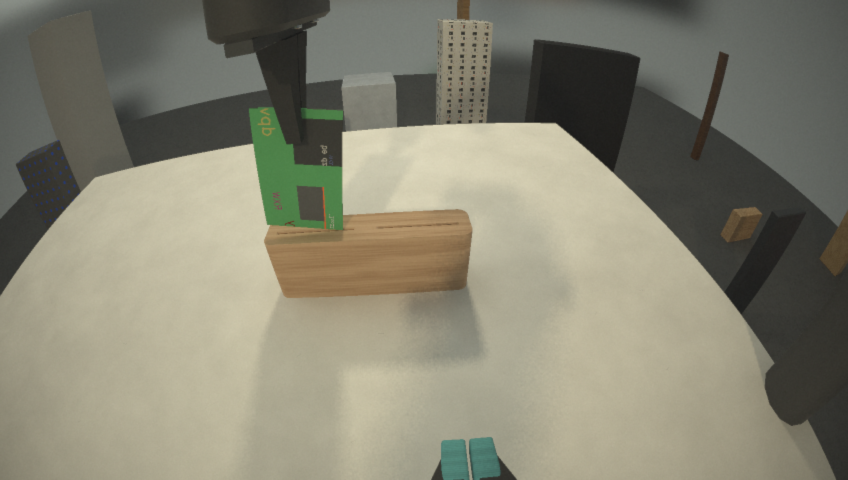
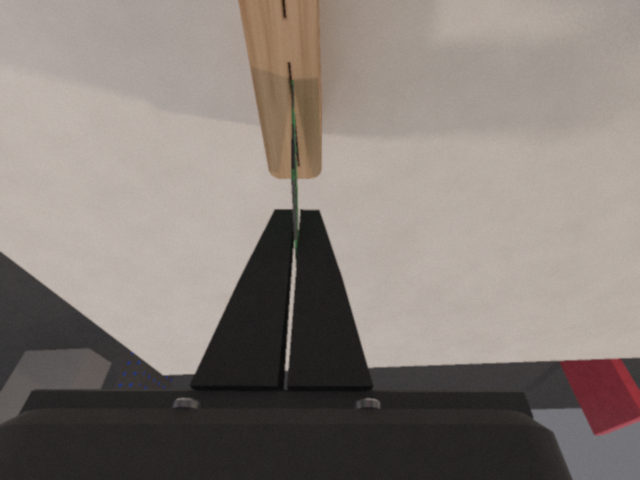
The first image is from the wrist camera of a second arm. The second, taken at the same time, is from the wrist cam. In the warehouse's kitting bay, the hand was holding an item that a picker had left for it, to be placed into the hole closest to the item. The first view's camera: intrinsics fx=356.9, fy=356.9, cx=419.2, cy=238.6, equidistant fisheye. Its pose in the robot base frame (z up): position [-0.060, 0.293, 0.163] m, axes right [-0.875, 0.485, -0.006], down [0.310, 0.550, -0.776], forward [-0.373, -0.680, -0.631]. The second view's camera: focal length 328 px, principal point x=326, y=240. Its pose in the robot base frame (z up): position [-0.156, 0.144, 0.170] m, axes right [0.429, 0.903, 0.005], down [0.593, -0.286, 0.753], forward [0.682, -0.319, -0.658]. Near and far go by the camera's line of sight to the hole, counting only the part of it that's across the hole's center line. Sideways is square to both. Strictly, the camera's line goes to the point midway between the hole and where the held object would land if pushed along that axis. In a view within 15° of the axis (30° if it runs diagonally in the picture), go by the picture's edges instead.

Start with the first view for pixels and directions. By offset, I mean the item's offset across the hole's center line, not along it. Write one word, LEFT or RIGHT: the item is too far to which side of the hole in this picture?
LEFT

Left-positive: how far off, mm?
6.4 mm

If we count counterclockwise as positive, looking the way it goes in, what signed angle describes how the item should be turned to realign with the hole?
3°

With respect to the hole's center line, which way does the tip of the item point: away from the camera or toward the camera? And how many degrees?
Away, 6°

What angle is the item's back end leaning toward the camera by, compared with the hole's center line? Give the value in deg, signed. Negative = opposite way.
6

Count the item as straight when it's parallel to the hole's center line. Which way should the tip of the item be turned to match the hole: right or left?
Right

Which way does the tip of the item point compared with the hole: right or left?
Left
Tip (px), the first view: x=304, y=227
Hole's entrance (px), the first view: x=314, y=231
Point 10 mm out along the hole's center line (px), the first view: x=312, y=219
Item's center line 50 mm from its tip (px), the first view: x=298, y=164
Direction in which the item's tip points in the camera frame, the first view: [-0.12, 0.73, 0.67]
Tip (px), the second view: x=294, y=137
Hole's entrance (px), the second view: x=294, y=121
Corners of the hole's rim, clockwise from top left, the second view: x=287, y=65, x=290, y=65, x=299, y=165, x=297, y=165
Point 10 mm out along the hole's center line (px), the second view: x=293, y=132
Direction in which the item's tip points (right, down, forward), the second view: [-0.08, -0.66, 0.75]
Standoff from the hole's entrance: 3.6 mm
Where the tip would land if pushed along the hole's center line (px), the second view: x=295, y=133
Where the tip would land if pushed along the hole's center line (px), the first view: x=305, y=231

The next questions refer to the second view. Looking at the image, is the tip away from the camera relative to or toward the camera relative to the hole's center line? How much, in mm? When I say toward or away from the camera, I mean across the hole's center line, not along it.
Away, 6.6 mm
